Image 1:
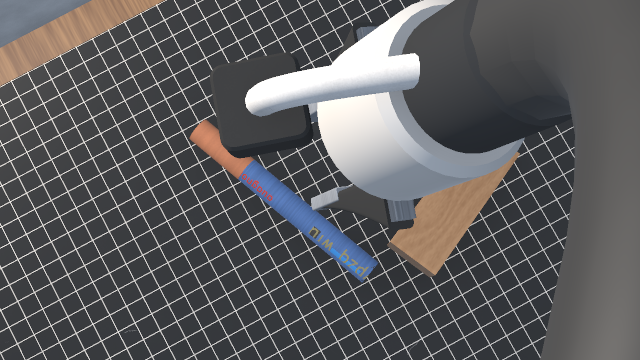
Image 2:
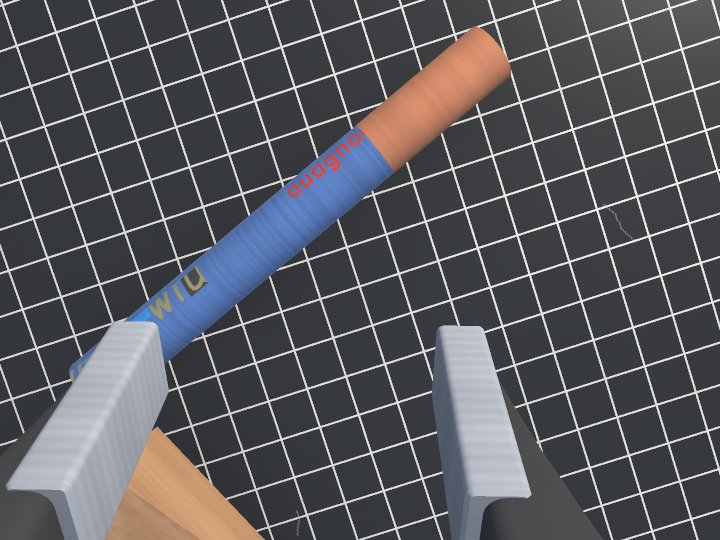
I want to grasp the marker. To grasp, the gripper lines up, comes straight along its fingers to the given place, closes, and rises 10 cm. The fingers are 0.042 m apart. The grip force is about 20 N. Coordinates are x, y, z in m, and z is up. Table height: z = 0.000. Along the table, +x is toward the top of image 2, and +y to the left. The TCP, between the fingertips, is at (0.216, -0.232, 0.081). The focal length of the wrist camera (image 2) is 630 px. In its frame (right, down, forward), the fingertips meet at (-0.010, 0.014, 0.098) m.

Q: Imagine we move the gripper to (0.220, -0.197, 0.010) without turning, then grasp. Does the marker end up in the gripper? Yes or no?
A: No

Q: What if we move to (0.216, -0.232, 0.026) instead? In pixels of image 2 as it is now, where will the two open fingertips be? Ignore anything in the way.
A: (236, 314) and (409, 316)

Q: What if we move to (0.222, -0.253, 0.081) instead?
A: (295, 314) and (566, 318)

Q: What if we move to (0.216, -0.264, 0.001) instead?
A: (367, 303) and (516, 305)
